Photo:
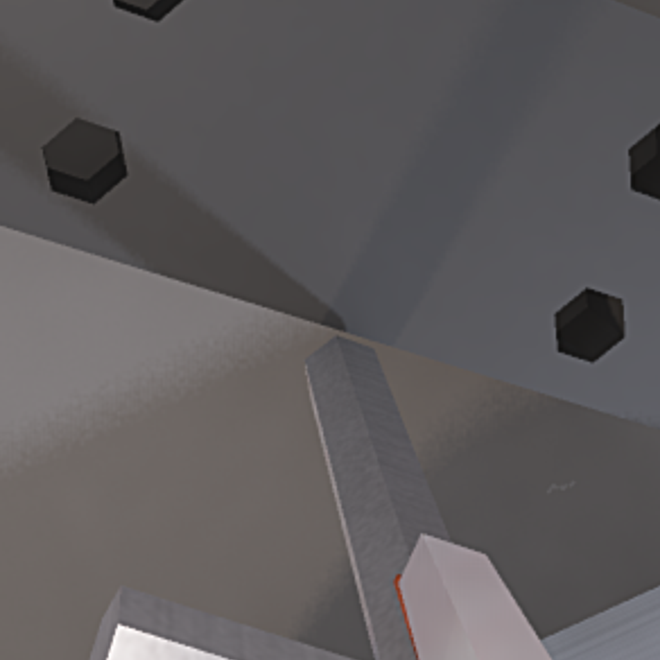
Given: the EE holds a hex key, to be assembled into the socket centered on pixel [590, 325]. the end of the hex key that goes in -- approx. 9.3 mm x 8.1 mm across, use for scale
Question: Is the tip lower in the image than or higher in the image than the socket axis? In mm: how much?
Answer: Lower, 3.5 mm
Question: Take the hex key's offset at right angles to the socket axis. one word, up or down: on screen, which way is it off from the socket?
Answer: down
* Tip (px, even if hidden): (341, 370)
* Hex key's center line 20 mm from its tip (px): (363, 441)
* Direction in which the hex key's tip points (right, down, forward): [-0.01, -0.30, 0.96]
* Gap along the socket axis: 1.6 mm
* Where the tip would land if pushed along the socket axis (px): (338, 366)
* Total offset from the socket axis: 30.9 mm
